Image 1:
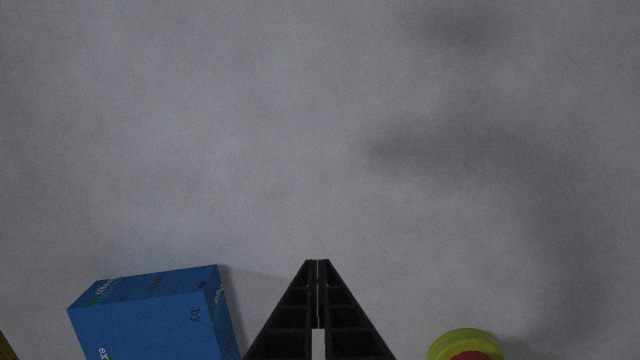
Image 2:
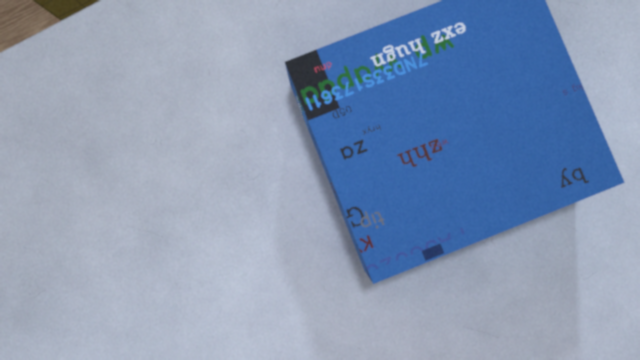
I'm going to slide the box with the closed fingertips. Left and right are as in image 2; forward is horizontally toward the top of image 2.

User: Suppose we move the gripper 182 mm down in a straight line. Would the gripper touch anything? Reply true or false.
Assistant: false
